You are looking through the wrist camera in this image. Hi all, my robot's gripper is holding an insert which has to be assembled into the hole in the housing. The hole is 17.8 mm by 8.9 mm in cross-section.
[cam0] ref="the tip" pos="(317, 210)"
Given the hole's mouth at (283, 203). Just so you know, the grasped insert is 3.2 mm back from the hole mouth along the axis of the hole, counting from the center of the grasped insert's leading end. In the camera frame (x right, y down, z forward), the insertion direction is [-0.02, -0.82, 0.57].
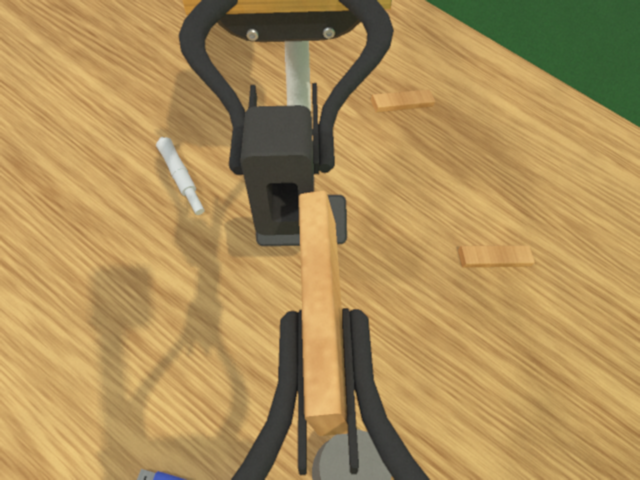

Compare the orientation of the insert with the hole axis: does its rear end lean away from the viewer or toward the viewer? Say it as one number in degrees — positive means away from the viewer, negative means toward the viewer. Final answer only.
-0.1

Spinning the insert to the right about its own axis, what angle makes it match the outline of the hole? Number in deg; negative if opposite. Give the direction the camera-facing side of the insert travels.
+9.8

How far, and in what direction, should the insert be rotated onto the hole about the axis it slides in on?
9.8 degrees clockwise

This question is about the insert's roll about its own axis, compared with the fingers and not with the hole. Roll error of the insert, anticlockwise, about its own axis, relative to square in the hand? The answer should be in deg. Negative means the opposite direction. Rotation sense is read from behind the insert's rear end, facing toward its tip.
+9.8

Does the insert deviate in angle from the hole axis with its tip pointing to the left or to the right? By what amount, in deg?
left, 1.4°

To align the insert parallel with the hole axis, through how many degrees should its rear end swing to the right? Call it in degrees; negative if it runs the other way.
-1.4

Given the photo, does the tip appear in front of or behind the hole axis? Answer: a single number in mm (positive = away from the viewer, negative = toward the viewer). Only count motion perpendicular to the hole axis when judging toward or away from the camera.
0
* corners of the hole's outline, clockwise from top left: (265, 183), (297, 182), (300, 221), (271, 222)
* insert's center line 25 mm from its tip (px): (321, 287)
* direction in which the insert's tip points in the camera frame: [-0.04, -0.82, 0.57]
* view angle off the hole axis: 50.8°
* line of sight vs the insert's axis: 51.7°
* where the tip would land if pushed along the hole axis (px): (317, 202)
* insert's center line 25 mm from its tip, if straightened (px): (319, 287)
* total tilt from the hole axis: 1.4°
